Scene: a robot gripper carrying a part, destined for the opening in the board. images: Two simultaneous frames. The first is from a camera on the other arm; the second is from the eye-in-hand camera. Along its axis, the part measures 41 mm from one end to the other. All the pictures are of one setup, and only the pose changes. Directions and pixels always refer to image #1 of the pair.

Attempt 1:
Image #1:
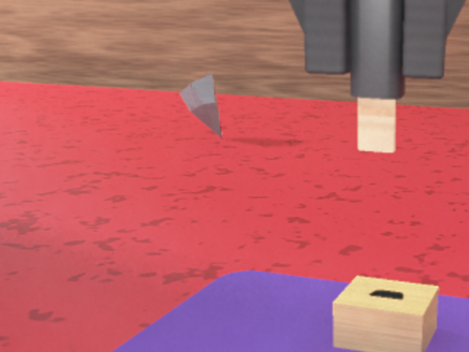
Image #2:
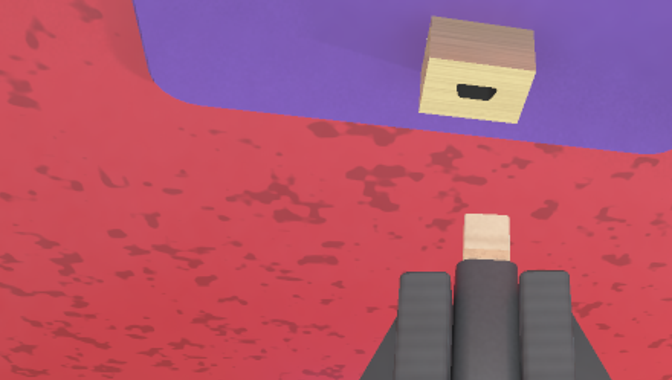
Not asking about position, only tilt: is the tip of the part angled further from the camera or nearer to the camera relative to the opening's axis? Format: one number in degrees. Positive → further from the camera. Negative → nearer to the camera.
4
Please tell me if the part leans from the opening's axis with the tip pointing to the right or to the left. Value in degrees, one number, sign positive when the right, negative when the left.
0
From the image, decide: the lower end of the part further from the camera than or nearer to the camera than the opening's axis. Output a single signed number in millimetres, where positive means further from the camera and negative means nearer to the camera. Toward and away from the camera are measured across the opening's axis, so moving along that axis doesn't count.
-9
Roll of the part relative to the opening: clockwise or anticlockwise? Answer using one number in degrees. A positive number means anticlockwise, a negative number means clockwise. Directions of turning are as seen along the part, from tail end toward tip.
6

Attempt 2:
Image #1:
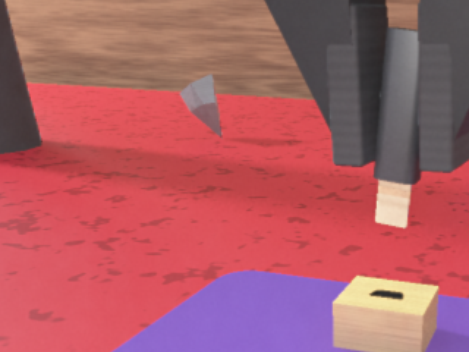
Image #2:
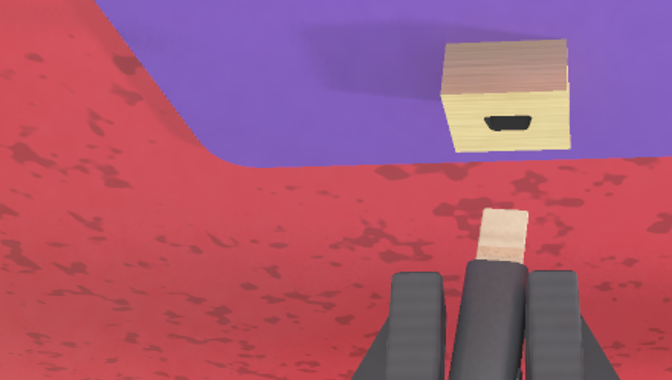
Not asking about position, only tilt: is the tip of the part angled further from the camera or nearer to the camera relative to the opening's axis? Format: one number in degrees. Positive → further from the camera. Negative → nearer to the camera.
1
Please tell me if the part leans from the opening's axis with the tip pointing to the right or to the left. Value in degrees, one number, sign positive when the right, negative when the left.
-5
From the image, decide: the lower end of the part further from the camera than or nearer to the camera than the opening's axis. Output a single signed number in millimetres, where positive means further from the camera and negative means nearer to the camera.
3
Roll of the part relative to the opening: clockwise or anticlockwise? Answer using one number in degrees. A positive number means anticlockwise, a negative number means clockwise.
0

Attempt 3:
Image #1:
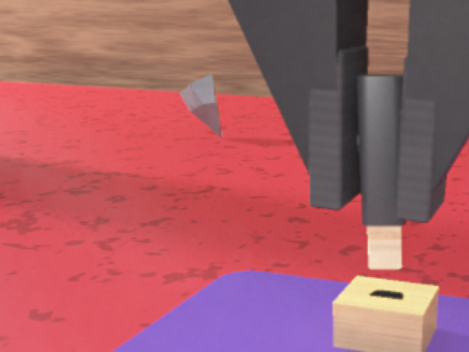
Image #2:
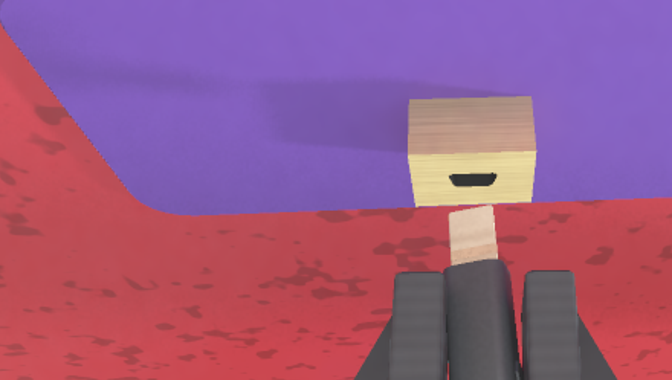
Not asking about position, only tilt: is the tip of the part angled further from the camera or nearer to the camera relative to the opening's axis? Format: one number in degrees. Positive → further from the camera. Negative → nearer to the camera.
-2
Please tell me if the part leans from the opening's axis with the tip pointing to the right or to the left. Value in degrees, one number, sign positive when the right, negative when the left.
2
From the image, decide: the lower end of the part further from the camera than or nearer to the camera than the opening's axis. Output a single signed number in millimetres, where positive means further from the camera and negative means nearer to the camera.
-3
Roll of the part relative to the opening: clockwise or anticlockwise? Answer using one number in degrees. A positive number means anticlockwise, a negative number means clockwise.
14

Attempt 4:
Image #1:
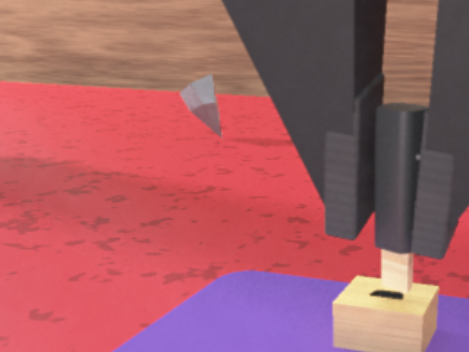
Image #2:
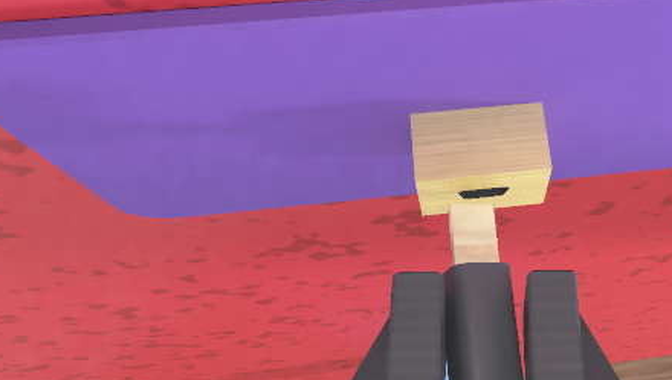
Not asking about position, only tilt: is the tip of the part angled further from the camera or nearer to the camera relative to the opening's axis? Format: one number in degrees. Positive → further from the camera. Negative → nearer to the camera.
2
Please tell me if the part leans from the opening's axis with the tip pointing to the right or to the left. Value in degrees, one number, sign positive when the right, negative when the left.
0
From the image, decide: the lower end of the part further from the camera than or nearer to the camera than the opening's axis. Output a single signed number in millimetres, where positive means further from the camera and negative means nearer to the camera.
-2
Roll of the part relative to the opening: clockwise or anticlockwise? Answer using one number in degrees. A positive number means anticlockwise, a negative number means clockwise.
-21

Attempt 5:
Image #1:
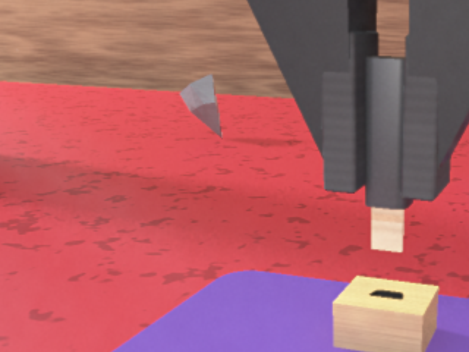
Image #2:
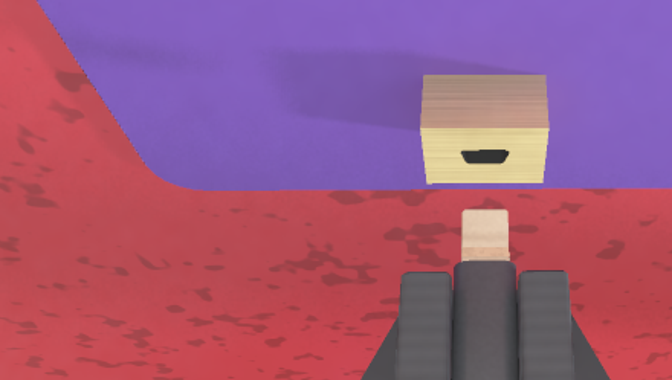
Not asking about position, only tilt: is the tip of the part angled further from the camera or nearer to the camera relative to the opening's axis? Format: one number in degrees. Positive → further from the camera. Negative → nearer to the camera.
0
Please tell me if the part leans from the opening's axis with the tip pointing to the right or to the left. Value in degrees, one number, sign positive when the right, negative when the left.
0
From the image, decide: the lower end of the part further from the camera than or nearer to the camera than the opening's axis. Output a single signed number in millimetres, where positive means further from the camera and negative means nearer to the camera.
0
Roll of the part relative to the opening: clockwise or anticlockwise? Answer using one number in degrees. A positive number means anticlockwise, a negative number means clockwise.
0

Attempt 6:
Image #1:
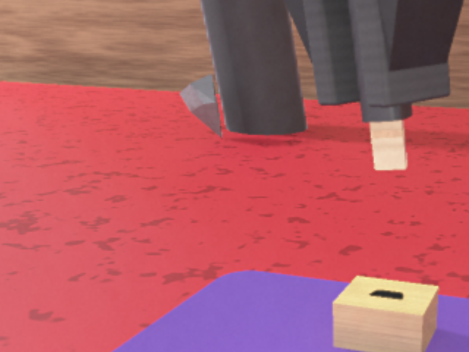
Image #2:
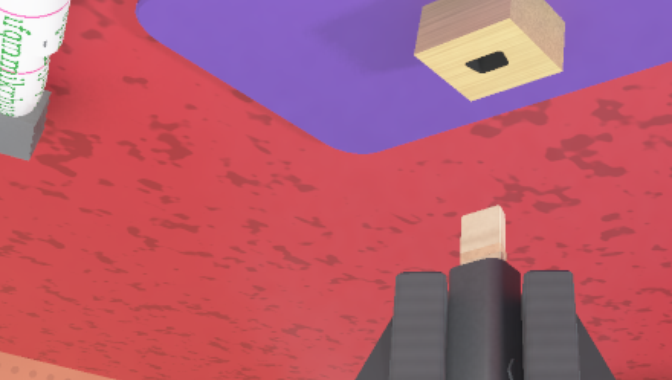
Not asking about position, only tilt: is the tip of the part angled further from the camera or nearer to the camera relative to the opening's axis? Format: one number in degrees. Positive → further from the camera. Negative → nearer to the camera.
-1
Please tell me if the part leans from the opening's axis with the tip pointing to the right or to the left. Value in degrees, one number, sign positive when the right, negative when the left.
7
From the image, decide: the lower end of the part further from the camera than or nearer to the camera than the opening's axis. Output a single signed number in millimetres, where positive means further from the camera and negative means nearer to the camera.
3
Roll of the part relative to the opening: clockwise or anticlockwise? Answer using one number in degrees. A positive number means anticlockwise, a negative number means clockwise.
-5
